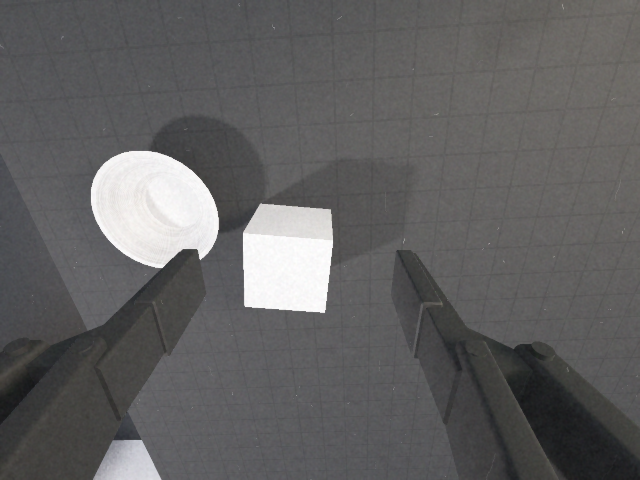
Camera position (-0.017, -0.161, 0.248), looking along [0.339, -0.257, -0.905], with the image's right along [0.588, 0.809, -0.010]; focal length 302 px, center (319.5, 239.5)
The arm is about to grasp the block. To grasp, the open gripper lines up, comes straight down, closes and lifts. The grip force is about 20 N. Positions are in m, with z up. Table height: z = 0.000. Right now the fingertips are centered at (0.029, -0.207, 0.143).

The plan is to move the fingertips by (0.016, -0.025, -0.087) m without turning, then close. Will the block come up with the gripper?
Yes
